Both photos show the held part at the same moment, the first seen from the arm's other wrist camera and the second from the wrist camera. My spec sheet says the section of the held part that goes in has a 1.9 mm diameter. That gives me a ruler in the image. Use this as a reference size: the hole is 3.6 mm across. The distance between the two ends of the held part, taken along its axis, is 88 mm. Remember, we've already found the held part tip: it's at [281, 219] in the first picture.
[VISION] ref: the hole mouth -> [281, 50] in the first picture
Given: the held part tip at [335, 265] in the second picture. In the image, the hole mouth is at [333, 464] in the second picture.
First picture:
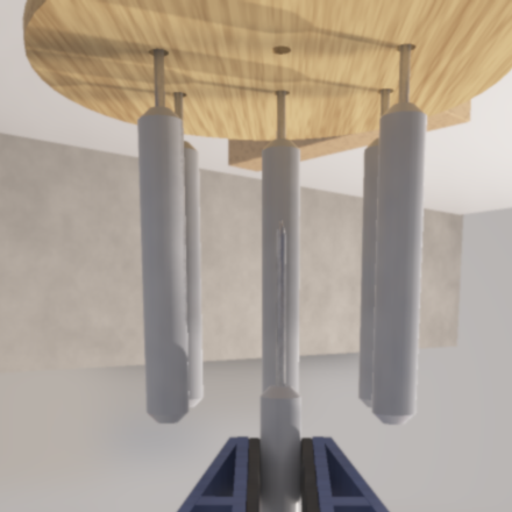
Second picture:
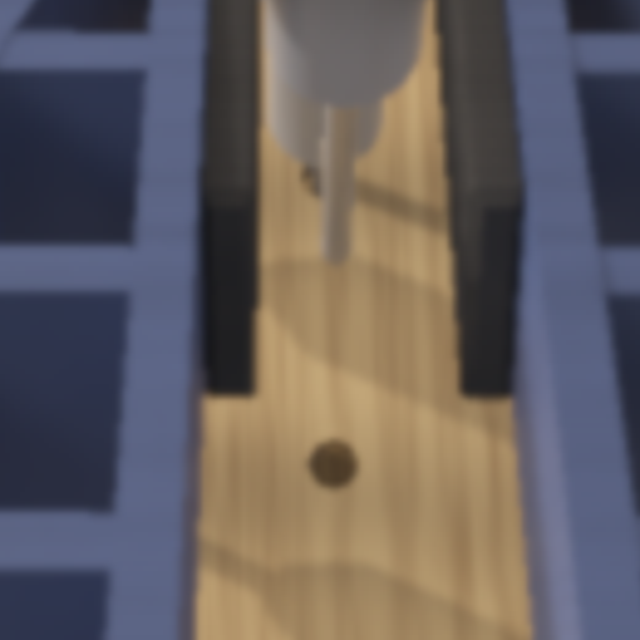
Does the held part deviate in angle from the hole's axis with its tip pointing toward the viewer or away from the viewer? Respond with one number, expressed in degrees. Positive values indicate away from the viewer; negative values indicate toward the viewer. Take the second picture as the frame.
0.0

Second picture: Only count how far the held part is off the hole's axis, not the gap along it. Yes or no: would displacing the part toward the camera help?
Yes

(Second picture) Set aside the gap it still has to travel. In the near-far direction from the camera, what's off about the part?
It's too far from the camera.

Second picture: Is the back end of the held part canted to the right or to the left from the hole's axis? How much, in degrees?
0.0°

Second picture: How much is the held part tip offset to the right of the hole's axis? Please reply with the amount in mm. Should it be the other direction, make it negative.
-0.4
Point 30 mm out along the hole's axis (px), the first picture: [280, 228]
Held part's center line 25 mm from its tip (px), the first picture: [280, 352]
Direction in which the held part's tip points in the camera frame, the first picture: [0.00, -0.99, -0.16]
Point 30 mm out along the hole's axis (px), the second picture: [340, 319]
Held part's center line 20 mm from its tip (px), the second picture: [340, 138]
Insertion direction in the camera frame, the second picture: [0.01, 0.53, 0.85]
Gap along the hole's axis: 27.9 mm
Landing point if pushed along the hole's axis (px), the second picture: [330, 405]
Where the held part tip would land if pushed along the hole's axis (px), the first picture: [281, 59]

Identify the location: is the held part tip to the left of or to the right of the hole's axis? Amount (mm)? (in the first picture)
0.1 mm right
